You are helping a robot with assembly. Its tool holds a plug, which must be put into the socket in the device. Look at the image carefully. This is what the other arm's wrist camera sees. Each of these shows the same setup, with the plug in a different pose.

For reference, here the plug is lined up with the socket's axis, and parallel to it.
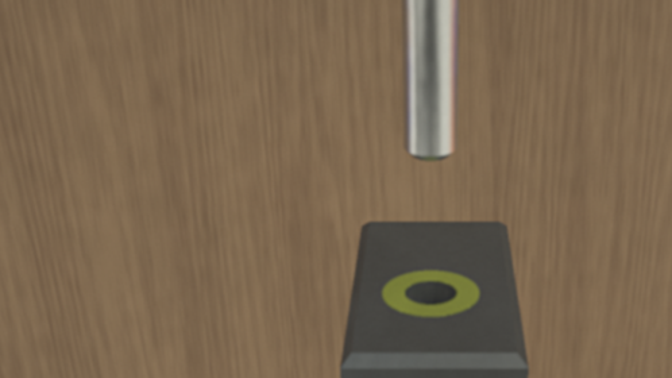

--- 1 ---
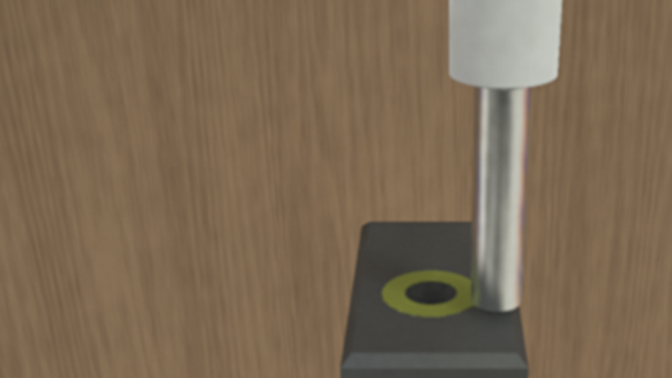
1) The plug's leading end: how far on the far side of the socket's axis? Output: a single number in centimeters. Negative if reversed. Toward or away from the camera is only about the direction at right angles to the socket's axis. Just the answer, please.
-0.24

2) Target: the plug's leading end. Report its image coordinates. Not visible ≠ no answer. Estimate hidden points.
[495, 306]

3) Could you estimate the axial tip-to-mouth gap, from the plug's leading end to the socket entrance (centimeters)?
0.02 cm

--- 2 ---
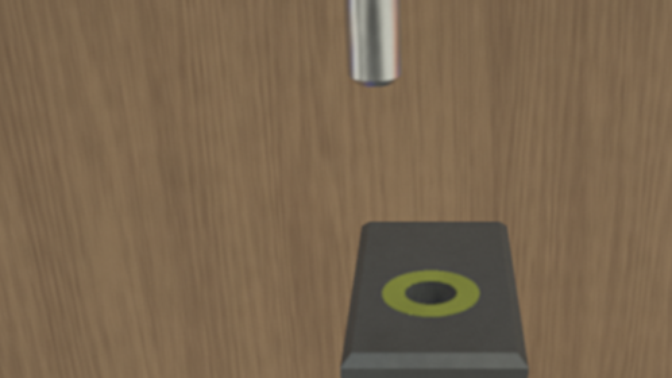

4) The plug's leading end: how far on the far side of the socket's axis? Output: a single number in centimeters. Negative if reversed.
0.21

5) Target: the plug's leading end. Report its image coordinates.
[375, 81]

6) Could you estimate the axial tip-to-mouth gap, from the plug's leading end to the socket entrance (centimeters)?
1.64 cm

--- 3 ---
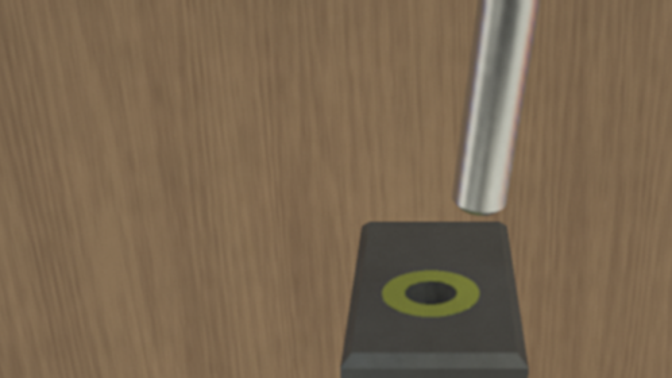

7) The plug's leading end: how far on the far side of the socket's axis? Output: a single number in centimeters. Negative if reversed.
-0.39

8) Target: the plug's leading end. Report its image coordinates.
[477, 207]

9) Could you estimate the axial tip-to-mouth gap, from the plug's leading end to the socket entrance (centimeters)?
0.91 cm

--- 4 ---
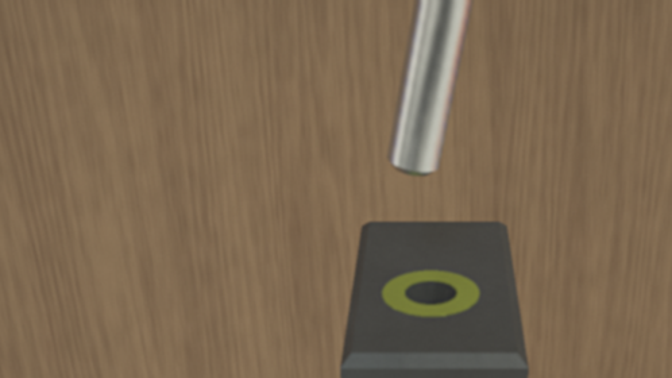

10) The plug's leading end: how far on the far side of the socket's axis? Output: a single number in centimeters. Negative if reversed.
-0.02

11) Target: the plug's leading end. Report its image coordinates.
[411, 168]

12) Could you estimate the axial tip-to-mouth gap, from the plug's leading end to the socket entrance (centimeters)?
1.05 cm

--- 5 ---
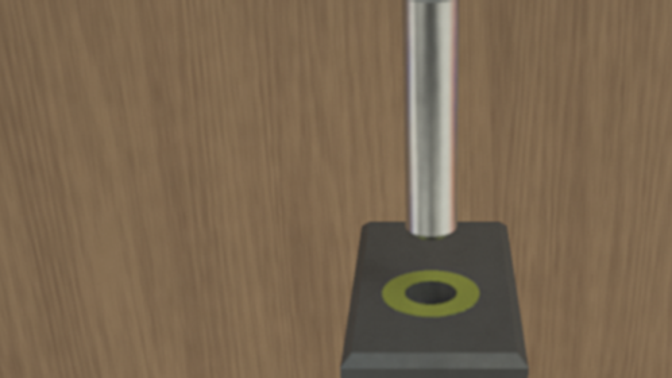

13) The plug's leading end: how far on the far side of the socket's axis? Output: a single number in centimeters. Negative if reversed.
-0.01

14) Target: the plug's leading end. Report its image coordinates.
[431, 232]

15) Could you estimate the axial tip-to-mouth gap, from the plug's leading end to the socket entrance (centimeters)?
0.53 cm

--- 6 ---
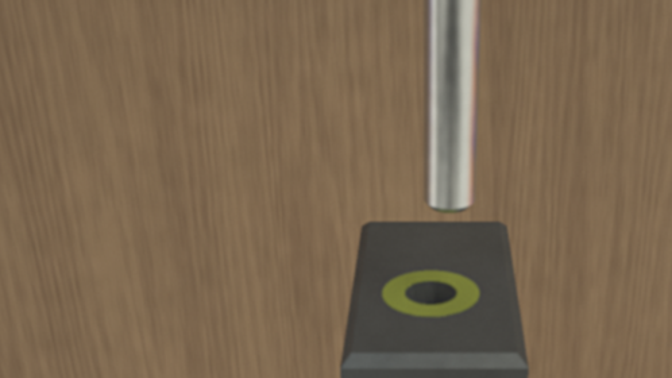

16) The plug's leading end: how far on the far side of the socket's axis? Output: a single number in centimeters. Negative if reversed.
0.02

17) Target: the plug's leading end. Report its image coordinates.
[449, 206]

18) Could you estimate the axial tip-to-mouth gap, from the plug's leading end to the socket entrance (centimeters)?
0.74 cm

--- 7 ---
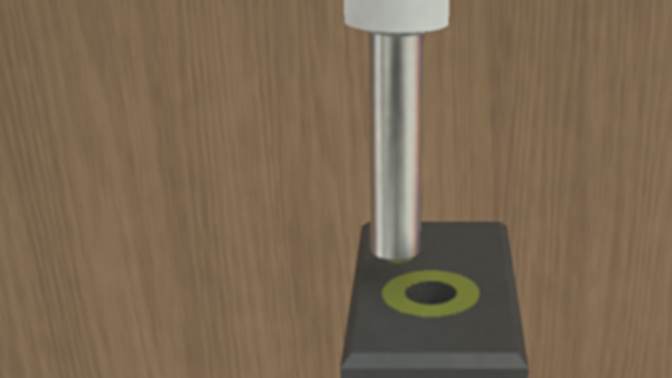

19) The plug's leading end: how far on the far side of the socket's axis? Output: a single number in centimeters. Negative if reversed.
0.16

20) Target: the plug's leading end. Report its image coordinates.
[395, 256]

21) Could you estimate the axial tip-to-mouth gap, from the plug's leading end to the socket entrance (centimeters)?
0.25 cm
